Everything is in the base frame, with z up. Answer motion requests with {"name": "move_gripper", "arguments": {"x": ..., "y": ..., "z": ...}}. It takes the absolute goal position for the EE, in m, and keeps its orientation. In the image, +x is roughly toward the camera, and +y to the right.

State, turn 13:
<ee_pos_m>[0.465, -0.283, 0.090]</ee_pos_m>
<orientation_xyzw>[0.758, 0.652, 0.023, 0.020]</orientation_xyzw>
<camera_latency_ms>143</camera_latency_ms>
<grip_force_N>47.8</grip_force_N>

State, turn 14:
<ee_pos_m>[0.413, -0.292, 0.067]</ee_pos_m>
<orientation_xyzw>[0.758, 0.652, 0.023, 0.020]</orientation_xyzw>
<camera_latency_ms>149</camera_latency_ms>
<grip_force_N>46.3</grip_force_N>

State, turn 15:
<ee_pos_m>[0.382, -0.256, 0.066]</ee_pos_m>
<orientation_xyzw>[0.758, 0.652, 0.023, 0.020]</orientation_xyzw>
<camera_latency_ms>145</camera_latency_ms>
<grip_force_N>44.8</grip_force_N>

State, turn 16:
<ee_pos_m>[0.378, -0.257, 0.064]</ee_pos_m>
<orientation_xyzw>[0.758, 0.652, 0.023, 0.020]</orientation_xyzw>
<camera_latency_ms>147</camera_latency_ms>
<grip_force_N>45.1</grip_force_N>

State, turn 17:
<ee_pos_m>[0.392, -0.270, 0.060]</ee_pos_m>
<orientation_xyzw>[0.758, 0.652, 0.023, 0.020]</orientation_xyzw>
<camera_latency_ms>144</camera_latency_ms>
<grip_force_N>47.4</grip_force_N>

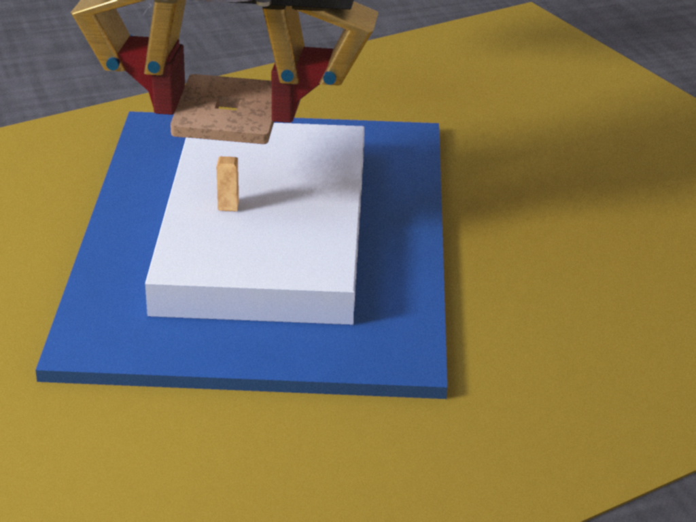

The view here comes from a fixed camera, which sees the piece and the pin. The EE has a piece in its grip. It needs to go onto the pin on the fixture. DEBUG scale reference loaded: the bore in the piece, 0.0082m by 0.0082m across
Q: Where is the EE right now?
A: [0.392, -0.270, 0.060]
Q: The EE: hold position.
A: {"name": "move_gripper", "arguments": {"x": 0.392, "y": -0.270, "z": 0.060}}
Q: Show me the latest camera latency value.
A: 144 ms
